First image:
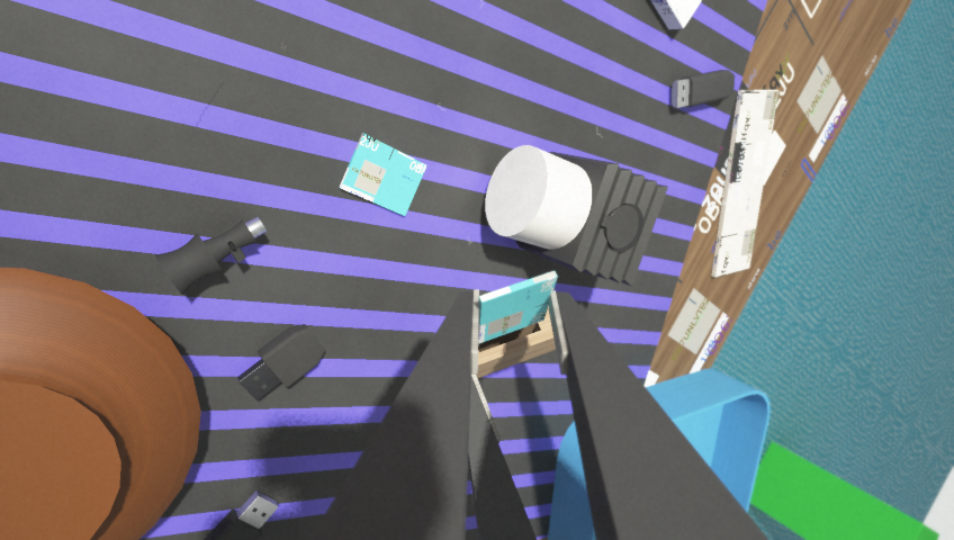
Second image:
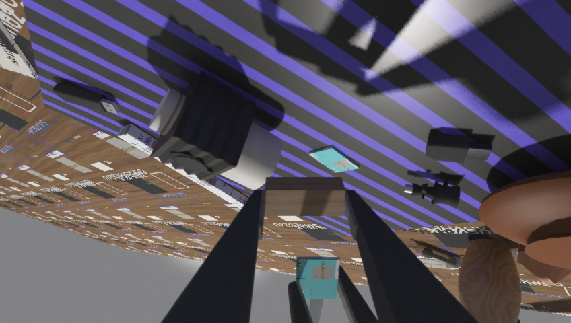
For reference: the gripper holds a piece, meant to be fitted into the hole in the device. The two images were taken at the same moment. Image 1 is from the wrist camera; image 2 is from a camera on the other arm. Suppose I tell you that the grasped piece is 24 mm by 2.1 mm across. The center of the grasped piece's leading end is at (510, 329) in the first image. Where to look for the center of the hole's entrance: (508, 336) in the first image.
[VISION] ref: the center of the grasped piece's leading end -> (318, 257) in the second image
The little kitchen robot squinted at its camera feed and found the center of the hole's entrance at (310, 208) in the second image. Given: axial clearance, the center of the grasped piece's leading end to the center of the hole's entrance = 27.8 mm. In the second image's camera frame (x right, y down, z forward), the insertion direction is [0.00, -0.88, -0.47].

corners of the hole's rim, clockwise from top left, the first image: (475, 343), (537, 321), (541, 330), (479, 352)
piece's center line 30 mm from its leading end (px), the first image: (518, 289)
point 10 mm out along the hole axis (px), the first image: (510, 326)
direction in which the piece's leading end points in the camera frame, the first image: [-0.03, 0.48, 0.87]
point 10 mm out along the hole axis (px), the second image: (309, 223)
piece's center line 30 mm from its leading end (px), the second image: (315, 295)
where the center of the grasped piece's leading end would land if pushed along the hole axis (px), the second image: (320, 217)
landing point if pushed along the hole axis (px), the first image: (505, 358)

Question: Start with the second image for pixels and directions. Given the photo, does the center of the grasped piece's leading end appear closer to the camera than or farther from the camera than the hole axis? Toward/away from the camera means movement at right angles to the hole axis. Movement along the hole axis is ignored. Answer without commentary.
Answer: closer

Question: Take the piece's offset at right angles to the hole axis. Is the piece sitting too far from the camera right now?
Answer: No

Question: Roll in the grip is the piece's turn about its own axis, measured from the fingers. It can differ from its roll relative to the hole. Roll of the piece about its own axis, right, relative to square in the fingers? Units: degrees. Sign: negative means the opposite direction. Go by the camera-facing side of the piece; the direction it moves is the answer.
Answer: -22

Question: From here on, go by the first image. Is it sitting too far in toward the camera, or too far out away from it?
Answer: Too far in toward the camera

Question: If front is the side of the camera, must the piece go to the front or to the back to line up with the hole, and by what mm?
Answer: To the back, 9.1 mm.
